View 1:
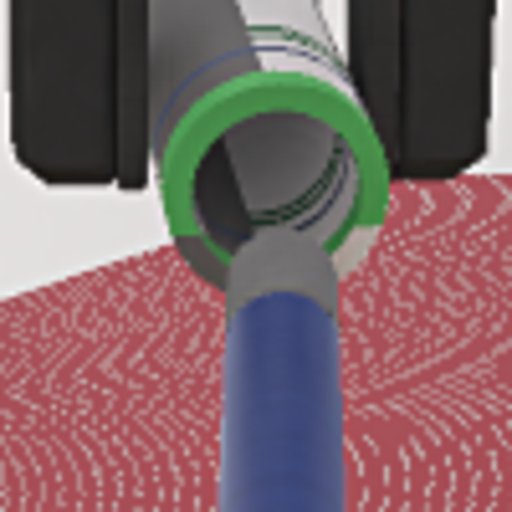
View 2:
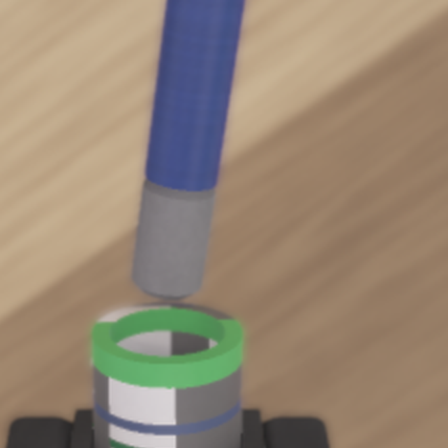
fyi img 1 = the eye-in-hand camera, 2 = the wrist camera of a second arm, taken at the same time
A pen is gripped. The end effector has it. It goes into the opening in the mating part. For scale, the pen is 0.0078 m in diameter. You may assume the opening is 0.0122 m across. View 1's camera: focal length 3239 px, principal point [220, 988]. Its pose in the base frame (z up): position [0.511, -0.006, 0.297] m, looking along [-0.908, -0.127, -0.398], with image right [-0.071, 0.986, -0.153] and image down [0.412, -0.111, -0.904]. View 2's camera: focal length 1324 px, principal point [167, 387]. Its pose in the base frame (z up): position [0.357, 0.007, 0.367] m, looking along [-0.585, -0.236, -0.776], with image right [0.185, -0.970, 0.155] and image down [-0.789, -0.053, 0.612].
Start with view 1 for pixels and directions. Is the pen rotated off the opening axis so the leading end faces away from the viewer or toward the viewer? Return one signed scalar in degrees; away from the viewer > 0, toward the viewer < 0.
+3

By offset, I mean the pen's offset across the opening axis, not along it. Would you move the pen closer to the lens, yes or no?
Yes

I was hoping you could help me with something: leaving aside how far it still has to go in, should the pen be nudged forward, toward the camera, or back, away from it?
forward

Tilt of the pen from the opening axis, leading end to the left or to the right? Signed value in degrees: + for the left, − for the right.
-7

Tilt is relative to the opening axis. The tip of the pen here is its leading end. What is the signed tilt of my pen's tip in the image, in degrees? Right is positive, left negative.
7°
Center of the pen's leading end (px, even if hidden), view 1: [282, 277]
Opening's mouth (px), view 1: [277, 195]
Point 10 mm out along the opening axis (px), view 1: [296, 248]
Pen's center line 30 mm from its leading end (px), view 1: [281, 456]
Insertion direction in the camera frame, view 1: [-0.12, -0.56, 0.82]
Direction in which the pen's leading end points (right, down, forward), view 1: [0.02, -0.56, 0.83]
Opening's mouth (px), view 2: [167, 331]
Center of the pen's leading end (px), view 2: [165, 289]
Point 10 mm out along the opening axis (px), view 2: [166, 240]
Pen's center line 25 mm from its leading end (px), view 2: [197, 56]
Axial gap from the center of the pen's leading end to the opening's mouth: 2.6 mm
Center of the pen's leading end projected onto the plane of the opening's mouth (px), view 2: [165, 312]
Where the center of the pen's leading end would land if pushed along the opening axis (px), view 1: [277, 263]
